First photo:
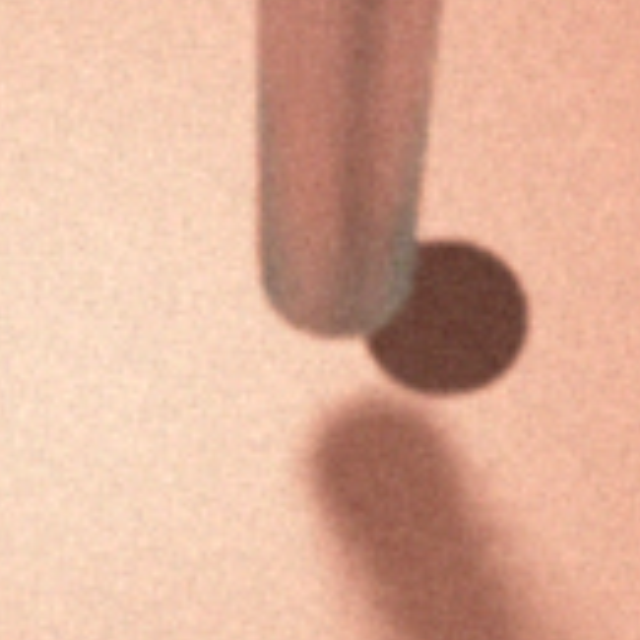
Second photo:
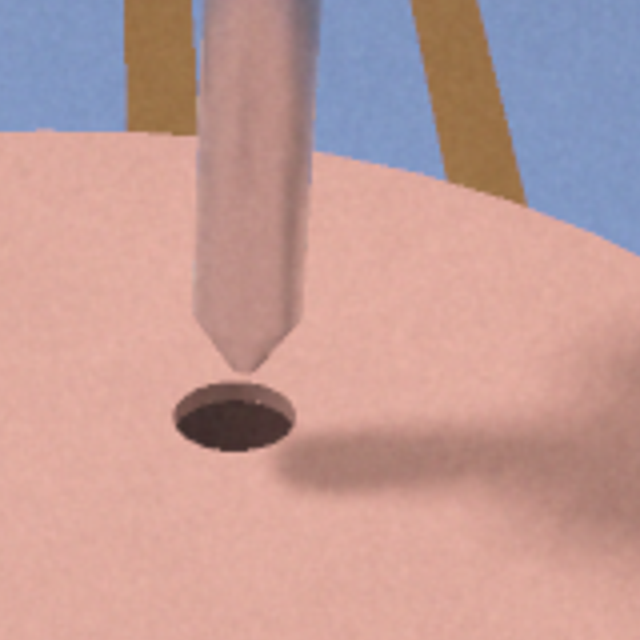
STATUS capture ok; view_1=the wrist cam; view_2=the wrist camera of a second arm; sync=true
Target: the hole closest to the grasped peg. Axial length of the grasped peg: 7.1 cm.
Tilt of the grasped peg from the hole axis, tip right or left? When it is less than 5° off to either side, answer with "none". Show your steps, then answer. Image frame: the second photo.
Tip at [244, 366]
30 mm back along its center line: [260, 46]
If it were straight, that would be at [244, 50]
The difference has a component of 15.8 px right
At about 12.67 px/mm, that's 15.8 / 12.67 = 1.2 mm
Its top leans asin(1.2 / 30) = 2° that way, so its tip points left
Final answer: none

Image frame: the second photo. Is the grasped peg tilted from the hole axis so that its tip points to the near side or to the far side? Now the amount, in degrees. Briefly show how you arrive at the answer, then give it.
Tip at [244, 366]
30 mm back along its center line: [260, 46]
If it were straight, that would be at [244, 50]
The difference has a component of 3.9 px to the far side
At about 5.89 px/mm, that's 3.9 / 5.89 = 0.7 mm
Its top leans asin(0.7 / 30) = 1° that way, so its tip points to the near side
Final answer: near side, 1°

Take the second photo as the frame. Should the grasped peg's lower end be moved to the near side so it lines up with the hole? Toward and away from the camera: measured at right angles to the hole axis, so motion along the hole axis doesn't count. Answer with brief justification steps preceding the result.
The second photo: tip at [244, 366], hole at [234, 416]
The first photo: tip at [334, 300], hole at [444, 316]
Let g be the gap along the axis, d the offset away from the second photo's camera, and s the offset to the right in the second photo
s ≈ 0.9 mm
In the second photo it looks 4.2 mm out along the axis: 0.82 g + 0.57 d = 4.2
In the first photo it looks -6.8 mm across the axis (right is positive): 0.93 d + 0.38 s = -6.8
Solving: g = 10.5 mm, d = -7.7 mm
Final answer: no
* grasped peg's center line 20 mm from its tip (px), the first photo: [340, 166]
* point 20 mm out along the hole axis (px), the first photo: [449, 182]
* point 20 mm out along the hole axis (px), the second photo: [234, 223]
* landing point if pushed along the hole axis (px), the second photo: [244, 466]
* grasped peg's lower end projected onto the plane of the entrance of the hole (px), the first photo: [336, 366]

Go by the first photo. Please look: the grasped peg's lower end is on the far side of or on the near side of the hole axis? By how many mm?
near side, 3.4 mm
